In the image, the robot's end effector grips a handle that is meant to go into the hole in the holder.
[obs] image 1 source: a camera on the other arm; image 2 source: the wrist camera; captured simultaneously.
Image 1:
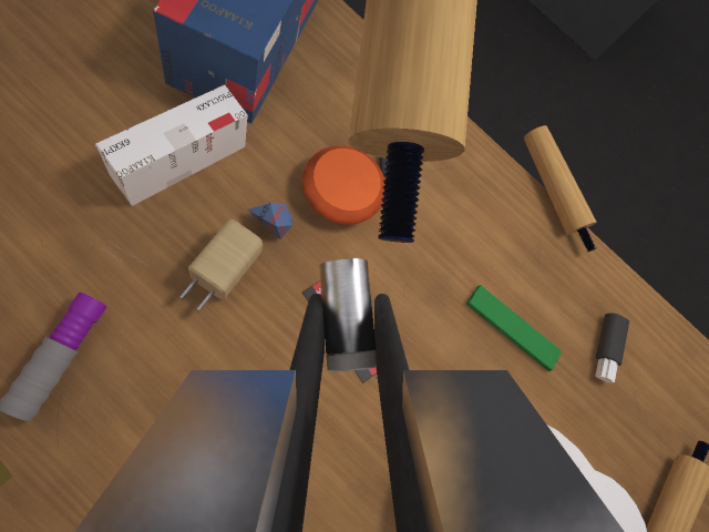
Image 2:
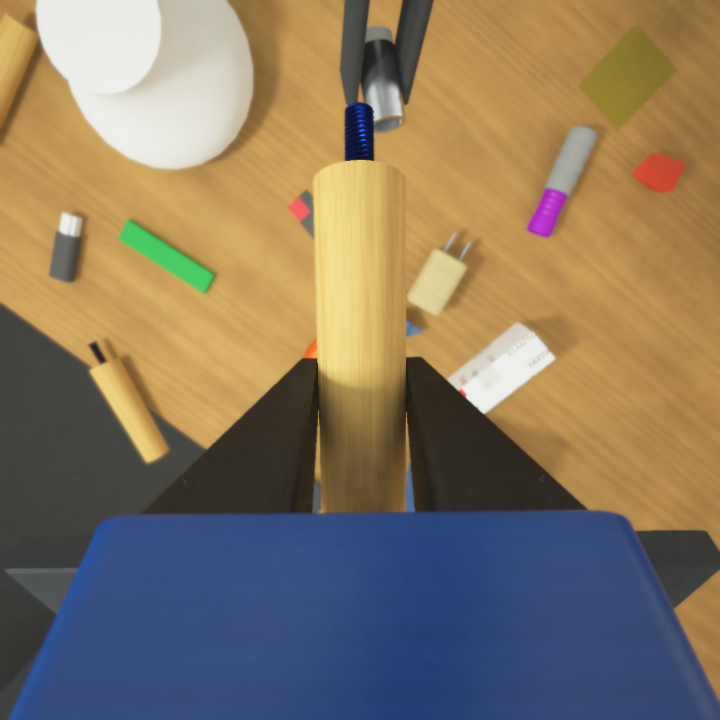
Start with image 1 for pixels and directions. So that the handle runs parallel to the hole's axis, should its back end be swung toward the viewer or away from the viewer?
away
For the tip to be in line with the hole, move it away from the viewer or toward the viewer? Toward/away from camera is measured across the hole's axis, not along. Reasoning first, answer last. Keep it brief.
Image 1: tip at [395, 240], hole at [343, 263]
Image 2: tip at [358, 110], hole at [387, 124]
Let g be the gap along the axis, d the offset away from image 1's camera, and s the offset to the right in image 1
s ≈ 12.1 mm
In image 1 it looks 3.8 mm out along the axis: 0.99 g - 0.16 d + 0.01 s = 3.8
In image 2 it looks -4.8 mm out along the axis: 0.93 g + 0.34 d - 0.12 s = -4.8
Solving: g = 1.5 mm, d = -13.9 mm
Answer: away
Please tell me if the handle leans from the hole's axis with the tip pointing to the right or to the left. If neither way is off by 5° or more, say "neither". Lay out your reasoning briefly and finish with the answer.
Tip at [395, 240]
50 mm back along its center line: [420, 5]
If it were straight, that would be at [372, 23]
The difference has a component of 46.4 px to the right
At about 4.61 px/mm, that's 46.4 / 4.61 = 10.1 mm
Its back end leans asin(10.1 / 50) = 12° that way, so its tip points to the left
Answer: left
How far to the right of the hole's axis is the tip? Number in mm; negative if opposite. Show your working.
Tip at [395, 240], hole at [343, 263]
Gap along the axis ≈ 1.5 mm
Pushed straight in, it lands at [396, 247]
Its miss has a component of 54.3 px to the right
Scale that way ≈ 4.48 px/mm
Offset = 54.3 / 4.48 = 12.1 mm
Answer: +12.1
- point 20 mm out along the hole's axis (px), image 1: [336, 183]
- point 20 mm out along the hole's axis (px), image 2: [398, 192]
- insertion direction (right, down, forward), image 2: [-0.18, -0.98, -0.10]
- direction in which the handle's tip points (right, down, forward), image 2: [-0.01, -1.00, 0.07]
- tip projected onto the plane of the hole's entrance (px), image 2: [357, 105]
